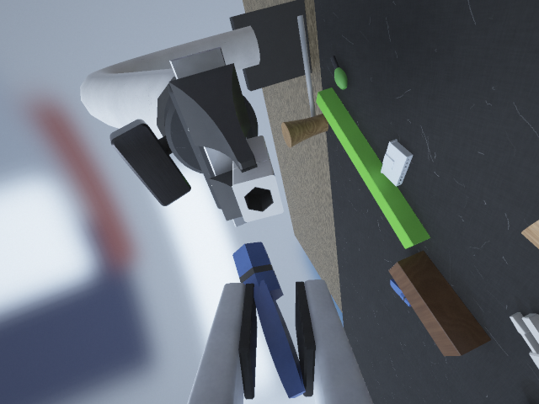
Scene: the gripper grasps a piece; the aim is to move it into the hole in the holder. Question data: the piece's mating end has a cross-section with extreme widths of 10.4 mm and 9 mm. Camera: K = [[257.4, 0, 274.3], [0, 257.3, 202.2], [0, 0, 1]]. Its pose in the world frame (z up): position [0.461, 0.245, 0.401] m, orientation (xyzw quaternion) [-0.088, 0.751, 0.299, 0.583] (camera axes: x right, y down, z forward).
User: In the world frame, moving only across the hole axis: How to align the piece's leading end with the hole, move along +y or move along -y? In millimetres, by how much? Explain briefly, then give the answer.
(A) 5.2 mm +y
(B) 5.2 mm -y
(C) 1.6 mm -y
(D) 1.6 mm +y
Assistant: Move right ≈ 4.9 mm, along [-0.18, 0.18, -0.97]
Move to the far side ≈ -2.5 mm, along [0.03, 0.98, 0.17]
y: 4.9 × 0.18 + -2.5 × 0.98 = -1.6 mm
So: C
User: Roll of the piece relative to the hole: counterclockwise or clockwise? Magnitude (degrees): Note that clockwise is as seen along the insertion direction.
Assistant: 3° counterclockwise
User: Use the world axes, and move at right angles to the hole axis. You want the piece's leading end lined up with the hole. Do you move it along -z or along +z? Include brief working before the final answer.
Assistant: Move right ≈ 4.9 mm, along [-0.18, 0.18, -0.97]
Move to the far side ≈ -2.5 mm, along [0.03, 0.98, 0.17]
z: 4.9 × -0.97 + -2.5 × 0.17 = -5.2 mm
So: -z
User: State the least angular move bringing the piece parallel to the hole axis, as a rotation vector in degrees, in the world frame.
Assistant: [3, 10, 18]
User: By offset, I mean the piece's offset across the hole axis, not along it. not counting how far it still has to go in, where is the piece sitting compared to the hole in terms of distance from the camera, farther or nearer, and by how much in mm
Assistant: farther, 2.5 mm
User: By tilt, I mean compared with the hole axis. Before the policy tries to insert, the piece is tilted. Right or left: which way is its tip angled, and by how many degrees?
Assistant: Left, 13 degrees
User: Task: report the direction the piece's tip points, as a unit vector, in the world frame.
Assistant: [0.95, -0.31, -0.01]
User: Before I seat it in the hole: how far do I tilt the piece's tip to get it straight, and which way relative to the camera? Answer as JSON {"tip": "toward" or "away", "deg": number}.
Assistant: {"tip": "away", "deg": 16}
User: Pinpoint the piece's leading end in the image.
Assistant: (249, 251)
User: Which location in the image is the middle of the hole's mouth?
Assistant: (259, 199)
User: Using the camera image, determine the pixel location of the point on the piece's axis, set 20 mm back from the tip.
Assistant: (272, 319)
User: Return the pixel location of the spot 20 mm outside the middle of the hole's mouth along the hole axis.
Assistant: (264, 234)
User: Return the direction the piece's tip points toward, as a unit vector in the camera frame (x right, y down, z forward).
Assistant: [-0.35, -0.71, 0.61]
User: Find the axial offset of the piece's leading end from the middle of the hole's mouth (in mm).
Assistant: 23.8
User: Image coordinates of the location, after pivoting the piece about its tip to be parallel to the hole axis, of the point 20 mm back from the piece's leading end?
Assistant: (253, 312)
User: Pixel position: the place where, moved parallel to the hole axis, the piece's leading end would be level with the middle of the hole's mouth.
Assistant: (246, 206)
